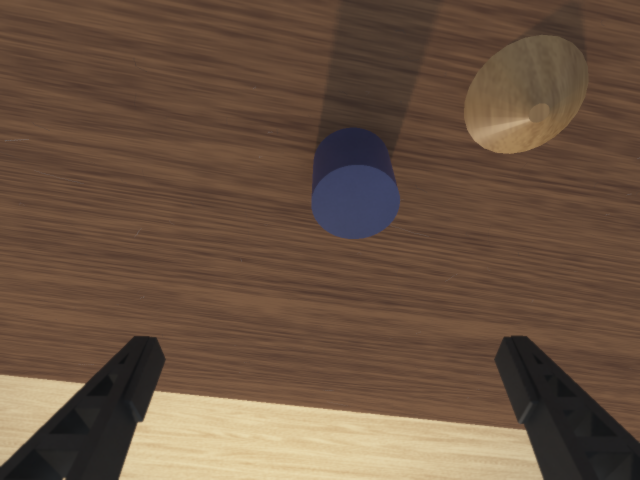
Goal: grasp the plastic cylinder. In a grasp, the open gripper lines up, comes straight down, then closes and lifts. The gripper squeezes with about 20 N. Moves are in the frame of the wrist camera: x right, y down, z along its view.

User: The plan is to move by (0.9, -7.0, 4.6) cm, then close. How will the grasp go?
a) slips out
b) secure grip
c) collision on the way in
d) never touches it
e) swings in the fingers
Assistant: a

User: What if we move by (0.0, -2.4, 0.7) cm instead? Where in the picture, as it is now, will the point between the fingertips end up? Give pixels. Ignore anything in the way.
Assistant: (328, 266)

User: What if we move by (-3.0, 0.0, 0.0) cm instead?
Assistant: (230, 347)

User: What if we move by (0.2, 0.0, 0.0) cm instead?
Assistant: (334, 347)

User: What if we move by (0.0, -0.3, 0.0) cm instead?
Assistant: (328, 338)
